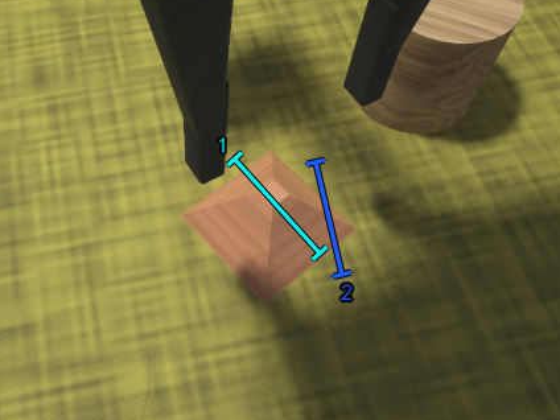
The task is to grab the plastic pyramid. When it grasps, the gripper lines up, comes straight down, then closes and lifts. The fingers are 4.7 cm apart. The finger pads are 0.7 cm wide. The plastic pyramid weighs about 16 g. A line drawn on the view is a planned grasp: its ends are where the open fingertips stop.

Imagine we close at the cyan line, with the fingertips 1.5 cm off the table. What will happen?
It slips out of the fingers as they lift.
